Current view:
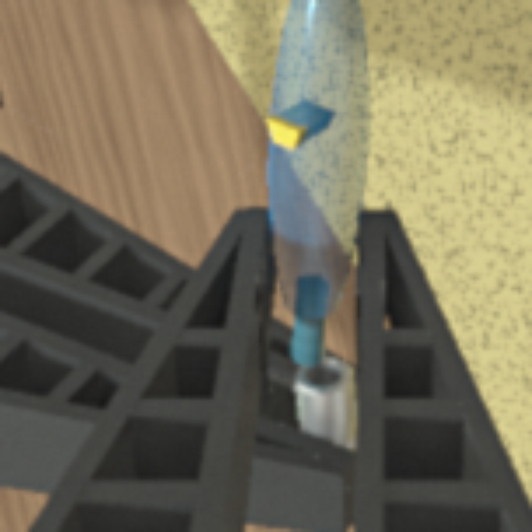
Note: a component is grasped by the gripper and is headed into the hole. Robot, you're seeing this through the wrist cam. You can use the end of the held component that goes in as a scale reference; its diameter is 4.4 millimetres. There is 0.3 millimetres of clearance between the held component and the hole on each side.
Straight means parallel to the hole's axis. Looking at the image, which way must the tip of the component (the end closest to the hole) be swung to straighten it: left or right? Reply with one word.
right

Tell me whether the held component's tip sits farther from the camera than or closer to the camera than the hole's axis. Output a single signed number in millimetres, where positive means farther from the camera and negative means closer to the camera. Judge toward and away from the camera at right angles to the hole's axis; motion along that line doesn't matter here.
3

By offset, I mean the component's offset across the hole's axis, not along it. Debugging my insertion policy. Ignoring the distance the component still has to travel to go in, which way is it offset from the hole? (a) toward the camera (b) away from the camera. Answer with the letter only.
b

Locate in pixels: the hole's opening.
(324, 373)

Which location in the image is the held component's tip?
(308, 356)

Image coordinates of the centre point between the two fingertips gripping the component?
(316, 246)

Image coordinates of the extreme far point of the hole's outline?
(322, 362)

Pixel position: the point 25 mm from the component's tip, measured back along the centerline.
(316, 200)

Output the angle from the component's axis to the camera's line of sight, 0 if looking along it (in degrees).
51

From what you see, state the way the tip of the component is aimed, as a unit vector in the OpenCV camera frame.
[-0.07, 0.86, 0.51]

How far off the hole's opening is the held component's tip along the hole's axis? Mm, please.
1 mm

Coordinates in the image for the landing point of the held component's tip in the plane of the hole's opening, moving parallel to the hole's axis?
(309, 362)

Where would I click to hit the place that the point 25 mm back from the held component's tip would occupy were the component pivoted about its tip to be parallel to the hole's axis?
(290, 200)

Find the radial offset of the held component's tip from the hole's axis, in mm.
3
